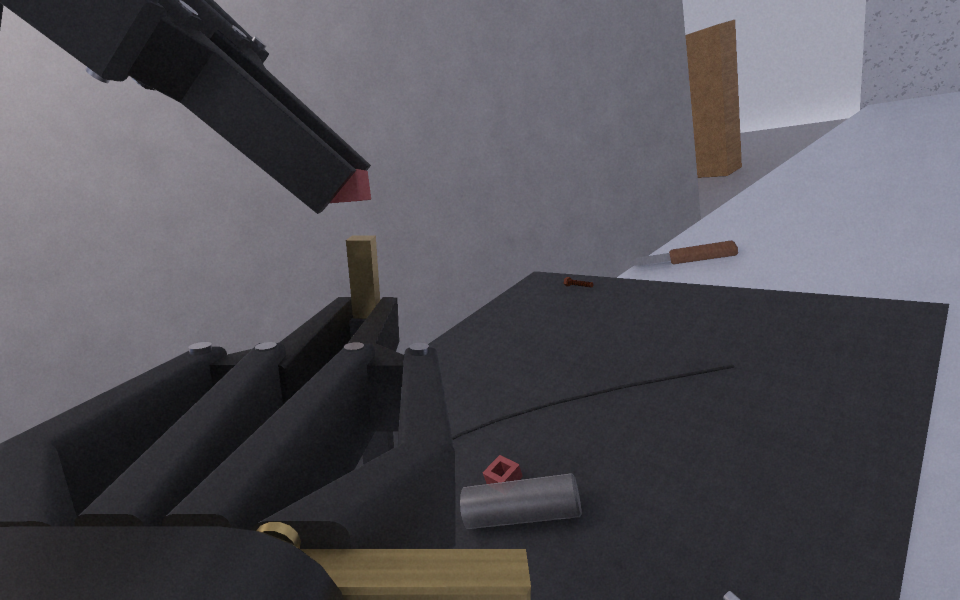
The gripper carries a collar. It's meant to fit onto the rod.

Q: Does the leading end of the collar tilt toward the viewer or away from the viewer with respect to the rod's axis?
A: Toward
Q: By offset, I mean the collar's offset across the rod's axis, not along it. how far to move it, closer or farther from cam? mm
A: closer, 3 mm
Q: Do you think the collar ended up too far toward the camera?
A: No
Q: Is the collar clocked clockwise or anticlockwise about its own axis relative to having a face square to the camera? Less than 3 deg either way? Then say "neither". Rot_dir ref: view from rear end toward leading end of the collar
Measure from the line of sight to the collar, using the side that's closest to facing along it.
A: Clockwise
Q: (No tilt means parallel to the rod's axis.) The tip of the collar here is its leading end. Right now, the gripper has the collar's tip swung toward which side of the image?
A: Right
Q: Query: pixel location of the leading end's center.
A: x=342, y=202
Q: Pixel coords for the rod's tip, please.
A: x=361, y=237
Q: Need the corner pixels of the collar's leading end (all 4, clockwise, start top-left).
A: x=308, y=205, x=325, y=203, x=372, y=199, x=361, y=200
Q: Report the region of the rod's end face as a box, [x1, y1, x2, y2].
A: [345, 235, 375, 240]
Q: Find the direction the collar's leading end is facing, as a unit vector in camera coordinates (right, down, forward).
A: [0.08, 0.97, 0.25]
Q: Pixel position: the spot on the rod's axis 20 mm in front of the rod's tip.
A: x=355, y=175
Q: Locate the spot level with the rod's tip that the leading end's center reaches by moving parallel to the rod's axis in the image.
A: x=345, y=236
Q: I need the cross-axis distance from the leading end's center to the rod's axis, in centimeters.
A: 0.6 cm
